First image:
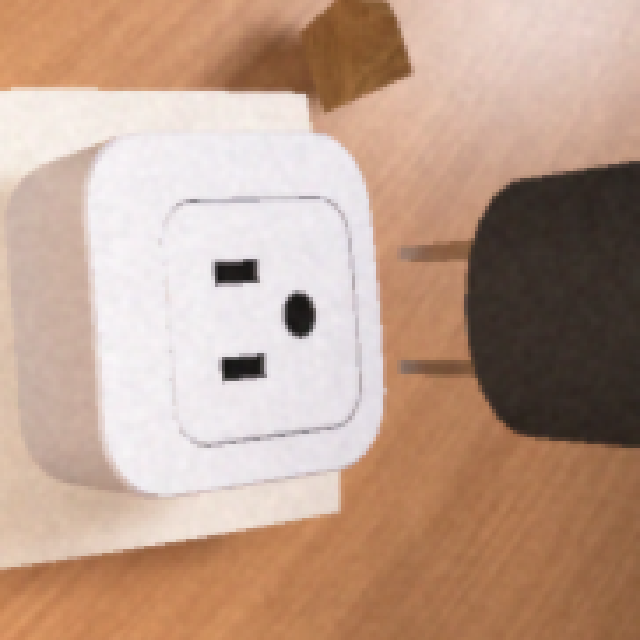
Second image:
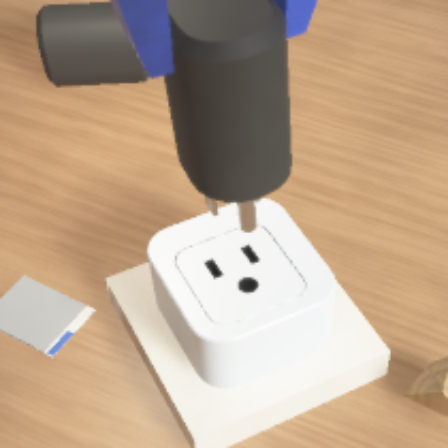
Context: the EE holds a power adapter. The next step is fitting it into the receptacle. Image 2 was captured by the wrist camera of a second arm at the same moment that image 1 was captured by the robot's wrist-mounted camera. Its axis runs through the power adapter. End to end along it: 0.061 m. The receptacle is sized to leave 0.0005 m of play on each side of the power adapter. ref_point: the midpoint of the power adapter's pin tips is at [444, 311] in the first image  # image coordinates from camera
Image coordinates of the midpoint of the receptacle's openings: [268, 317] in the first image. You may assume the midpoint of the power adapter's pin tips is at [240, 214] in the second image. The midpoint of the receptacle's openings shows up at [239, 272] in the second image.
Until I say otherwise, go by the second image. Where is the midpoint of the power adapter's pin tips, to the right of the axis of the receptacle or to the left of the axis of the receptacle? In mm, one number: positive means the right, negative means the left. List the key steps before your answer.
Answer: Tip at [240, 214], receptacle at [239, 272]
Gap along the axis ≈ 29.3 mm
Pushed straight in, it lands at [244, 284]
Its miss has a component of 4.3 px to the right
Scale that way ≈ 3.27 px/mm
Offset = 4.3 / 3.27 = 1.3 mm
So: 1.3
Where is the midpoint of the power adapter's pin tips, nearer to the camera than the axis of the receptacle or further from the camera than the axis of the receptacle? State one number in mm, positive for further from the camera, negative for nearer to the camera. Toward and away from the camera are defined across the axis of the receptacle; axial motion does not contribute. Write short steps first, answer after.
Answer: The second image: tip at [240, 214], receptacle at [239, 272]
The first image: tip at [444, 311], receptacle at [268, 317]
Let g be the gap along the axis, d the offset away from the second image's camera, and s the offset to the right in the second image
s ≈ 1.3 mm
In the second image it looks 15.8 mm out along the axis: 0.67 g + 0.74 d = 15.8
In the first image it looks 22.5 mm out along the axis: 0.62 g - 0.72 d + 0.31 s = 22.5
Solving: g = 29.5 mm, d = -5.3 mm
So: -5.3
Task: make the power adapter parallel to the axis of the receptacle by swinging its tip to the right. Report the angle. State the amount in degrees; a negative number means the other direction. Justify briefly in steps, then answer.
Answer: Tip at [240, 214]
50 mm back along its center line: [222, 50]
If it were straight, that would be at [230, 52]
The difference has a component of 7.8 px to the left
At about 4.41 px/mm, that's 7.8 / 4.41 = 1.8 mm
Its tail end leans asin(1.8 / 50) = 2° that way, so its tip points to the right
So: -2
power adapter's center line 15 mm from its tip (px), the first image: [534, 308]
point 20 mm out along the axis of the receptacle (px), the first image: [363, 310]
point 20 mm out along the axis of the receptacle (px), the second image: [236, 225]
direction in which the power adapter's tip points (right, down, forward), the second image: [0.04, 0.58, 0.82]
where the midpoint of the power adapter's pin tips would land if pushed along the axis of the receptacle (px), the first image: [297, 321]
